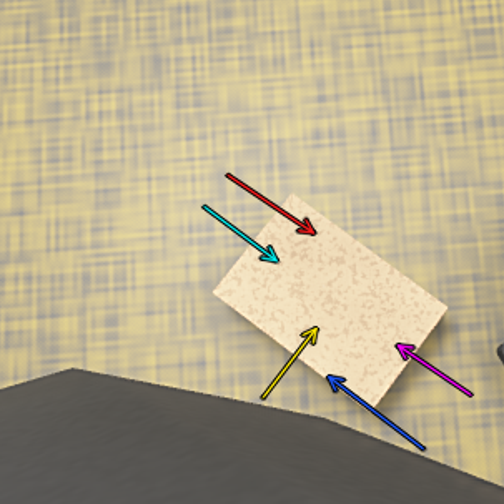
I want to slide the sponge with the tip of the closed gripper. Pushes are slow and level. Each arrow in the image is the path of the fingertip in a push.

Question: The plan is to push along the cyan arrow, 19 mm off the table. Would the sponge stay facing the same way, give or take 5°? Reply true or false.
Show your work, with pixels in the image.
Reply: The push goes from (204, 206) to (276, 260).
In the image, it goes mostly right.
The center of mass is at (332, 304).
The push's line passes through the center of mass.
Pushing right, through the center of mass, slides it with almost no turn.
Answer: true
